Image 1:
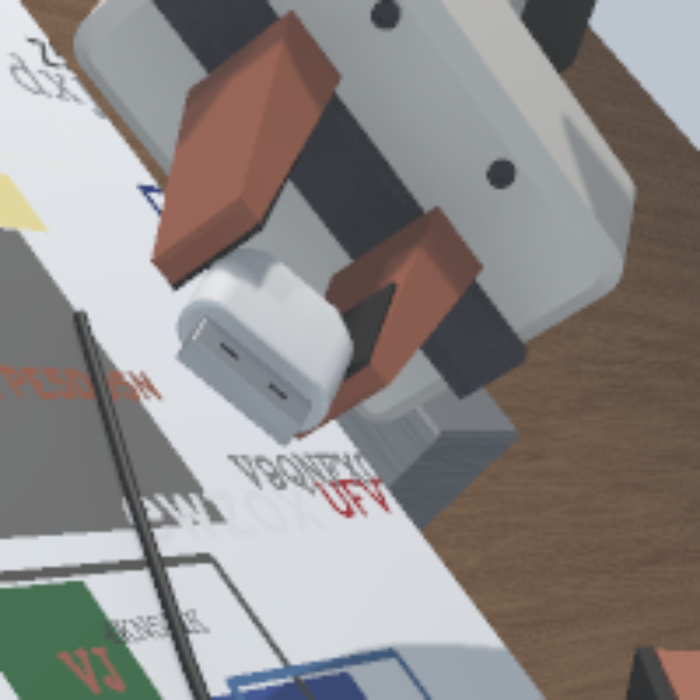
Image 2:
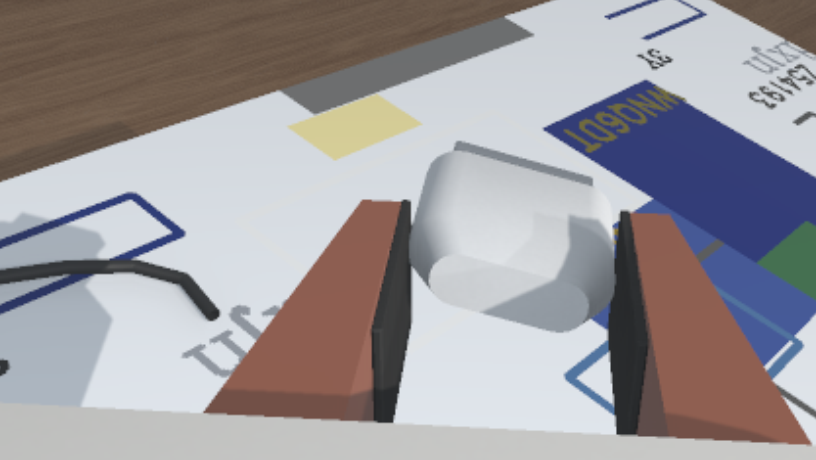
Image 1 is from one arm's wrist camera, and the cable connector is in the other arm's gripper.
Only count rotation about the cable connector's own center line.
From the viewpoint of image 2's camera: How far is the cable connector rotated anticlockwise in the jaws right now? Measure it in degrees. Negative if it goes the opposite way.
-13
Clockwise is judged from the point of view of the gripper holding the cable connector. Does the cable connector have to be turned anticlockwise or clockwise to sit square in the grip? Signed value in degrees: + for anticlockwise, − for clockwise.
13
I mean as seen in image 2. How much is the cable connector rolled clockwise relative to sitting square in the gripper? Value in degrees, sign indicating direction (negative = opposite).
13
